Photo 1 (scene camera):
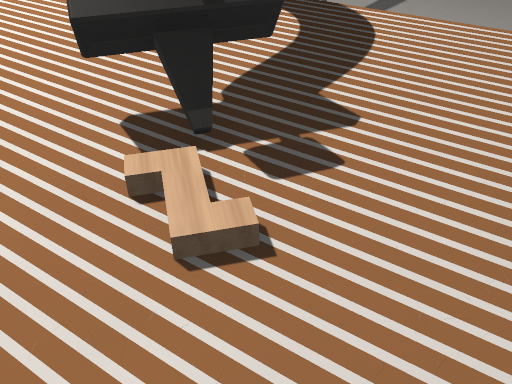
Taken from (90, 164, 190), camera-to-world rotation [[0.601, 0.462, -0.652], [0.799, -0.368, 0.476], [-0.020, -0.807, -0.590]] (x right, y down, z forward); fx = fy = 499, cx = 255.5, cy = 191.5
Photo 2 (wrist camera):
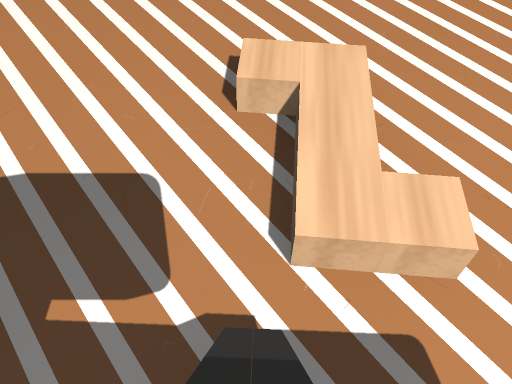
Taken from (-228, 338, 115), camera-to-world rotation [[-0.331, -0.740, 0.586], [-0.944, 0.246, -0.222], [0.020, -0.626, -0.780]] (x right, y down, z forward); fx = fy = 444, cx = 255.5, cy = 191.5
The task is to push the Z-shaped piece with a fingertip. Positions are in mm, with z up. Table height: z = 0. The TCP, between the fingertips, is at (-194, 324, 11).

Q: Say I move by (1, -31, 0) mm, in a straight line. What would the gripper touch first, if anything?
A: Nothing
